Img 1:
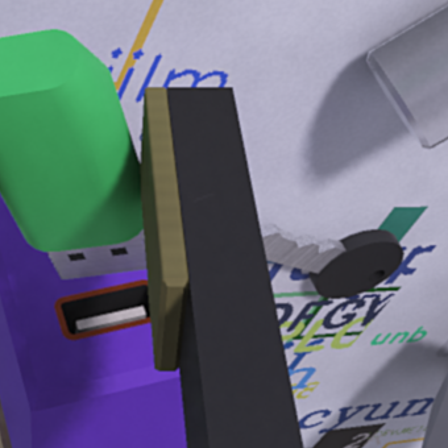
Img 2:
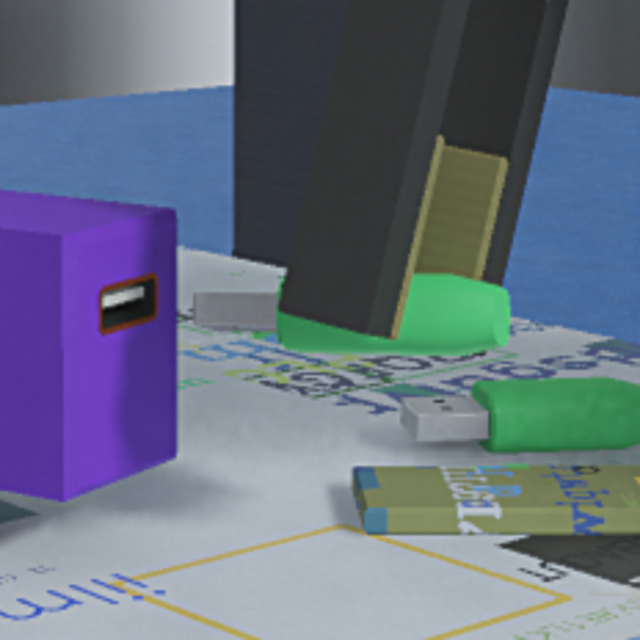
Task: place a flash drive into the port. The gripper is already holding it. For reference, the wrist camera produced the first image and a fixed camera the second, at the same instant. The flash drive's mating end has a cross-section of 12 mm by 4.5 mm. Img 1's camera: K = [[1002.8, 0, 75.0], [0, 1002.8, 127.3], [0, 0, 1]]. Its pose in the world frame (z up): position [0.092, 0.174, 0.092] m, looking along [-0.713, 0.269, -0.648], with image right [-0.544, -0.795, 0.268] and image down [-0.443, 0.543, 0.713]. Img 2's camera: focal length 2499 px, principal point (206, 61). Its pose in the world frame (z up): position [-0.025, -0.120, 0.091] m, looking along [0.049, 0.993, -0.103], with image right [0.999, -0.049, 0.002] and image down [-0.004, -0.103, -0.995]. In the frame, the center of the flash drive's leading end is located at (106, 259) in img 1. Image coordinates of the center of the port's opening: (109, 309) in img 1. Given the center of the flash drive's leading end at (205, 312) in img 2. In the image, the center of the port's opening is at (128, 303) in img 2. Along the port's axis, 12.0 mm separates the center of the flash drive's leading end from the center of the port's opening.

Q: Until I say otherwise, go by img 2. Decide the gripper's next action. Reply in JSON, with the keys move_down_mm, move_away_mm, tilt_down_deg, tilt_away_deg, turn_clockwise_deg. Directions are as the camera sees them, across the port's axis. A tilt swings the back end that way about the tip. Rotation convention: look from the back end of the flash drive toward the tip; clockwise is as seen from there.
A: {"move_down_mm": 0.2, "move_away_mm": -1.0, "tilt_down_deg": 7, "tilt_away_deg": -15, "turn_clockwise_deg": -15}
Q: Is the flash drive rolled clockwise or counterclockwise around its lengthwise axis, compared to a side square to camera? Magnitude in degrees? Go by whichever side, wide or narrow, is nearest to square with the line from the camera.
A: 4.4 deg clockwise
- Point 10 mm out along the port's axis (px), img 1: (113, 267)
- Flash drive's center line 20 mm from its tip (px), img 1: (70, 176)
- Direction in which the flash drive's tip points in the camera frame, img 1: [0.23, 0.57, 0.79]
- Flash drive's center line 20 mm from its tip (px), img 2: (348, 314)
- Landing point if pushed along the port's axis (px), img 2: (133, 302)
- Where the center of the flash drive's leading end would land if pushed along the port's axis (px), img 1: (102, 310)
